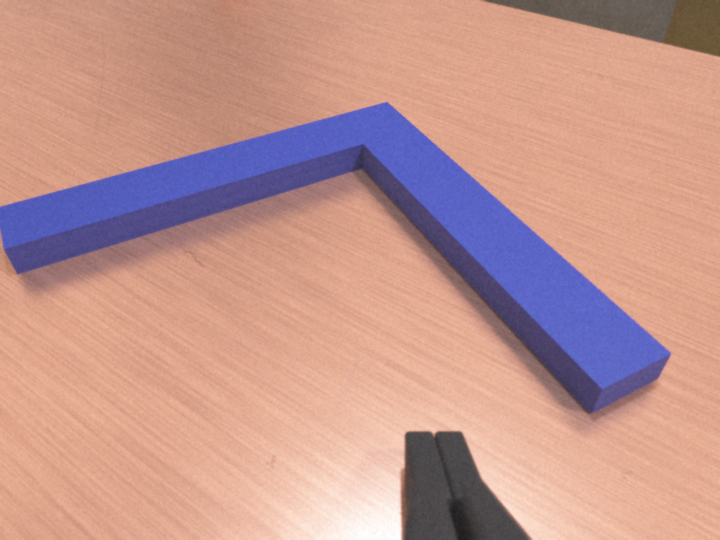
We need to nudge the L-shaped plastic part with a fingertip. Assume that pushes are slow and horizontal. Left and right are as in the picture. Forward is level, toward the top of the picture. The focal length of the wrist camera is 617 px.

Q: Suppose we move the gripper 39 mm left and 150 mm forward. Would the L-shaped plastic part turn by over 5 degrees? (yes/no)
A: no

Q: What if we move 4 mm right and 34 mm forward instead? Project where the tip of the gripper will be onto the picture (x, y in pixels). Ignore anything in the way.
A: [436, 345]

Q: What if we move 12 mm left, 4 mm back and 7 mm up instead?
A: [382, 463]

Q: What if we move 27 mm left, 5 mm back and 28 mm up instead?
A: [305, 414]

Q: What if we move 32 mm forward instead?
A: [422, 351]
